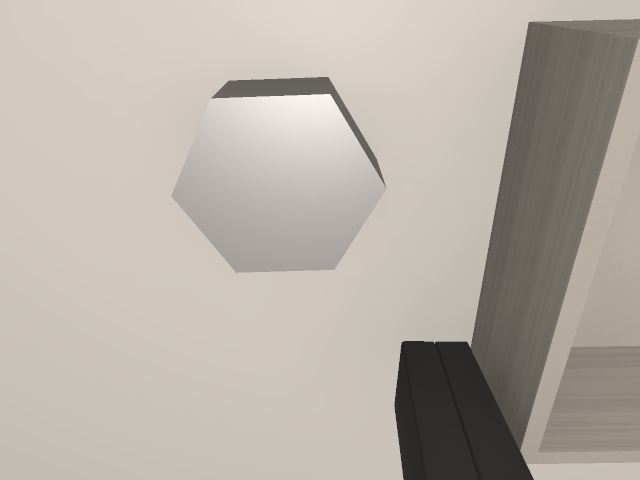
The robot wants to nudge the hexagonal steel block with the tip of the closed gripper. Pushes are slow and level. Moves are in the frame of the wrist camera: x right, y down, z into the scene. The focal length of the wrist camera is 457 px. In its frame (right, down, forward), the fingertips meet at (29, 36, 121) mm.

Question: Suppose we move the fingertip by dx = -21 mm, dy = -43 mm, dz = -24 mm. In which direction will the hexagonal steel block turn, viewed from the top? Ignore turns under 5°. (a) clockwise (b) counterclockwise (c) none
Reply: b

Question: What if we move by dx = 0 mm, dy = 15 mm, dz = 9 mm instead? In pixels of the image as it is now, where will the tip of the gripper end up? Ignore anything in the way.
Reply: (422, 418)
